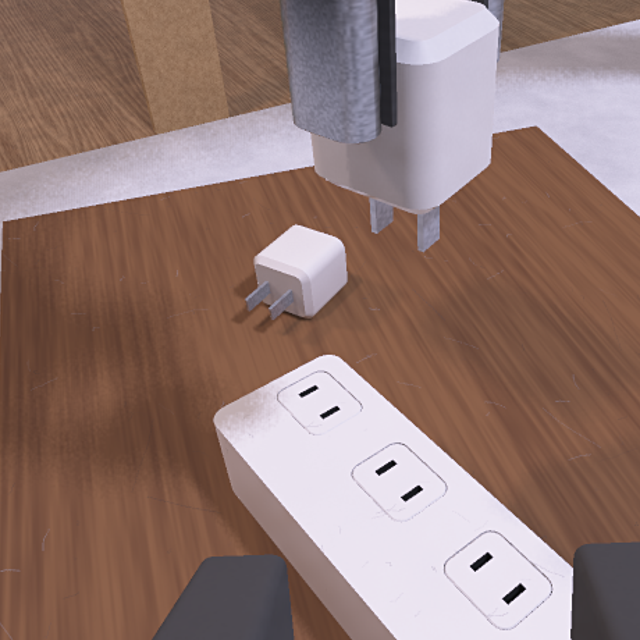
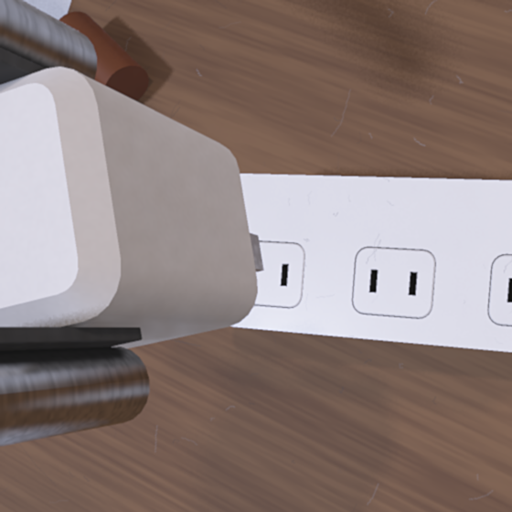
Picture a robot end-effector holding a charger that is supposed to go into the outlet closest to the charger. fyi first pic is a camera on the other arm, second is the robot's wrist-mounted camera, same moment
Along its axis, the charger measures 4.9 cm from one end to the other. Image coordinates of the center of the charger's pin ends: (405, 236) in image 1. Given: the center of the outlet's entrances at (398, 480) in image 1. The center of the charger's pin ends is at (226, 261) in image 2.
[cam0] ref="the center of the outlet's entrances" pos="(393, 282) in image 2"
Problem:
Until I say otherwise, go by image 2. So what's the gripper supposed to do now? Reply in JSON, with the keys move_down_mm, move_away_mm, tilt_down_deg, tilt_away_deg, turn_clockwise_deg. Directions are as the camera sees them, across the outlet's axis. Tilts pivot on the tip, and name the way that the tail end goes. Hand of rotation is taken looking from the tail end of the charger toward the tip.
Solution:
{"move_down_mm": -2.6, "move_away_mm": -1.1, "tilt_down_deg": 1, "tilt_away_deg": 0, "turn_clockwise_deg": 16}
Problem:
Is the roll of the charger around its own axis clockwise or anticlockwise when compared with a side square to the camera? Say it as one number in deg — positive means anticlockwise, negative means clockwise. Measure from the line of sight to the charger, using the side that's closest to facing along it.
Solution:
22
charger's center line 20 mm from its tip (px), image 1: (403, 155)
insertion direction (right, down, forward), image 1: [-0.01, 0.74, 0.67]
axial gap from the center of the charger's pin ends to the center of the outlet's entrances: 88.2 mm
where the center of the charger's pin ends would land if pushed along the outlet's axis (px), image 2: (388, 289)
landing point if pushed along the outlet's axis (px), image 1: (408, 478)
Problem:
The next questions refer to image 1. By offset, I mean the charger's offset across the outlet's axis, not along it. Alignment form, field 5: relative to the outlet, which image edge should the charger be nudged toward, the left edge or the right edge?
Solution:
Left edge
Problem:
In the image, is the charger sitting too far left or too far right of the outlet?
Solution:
Right
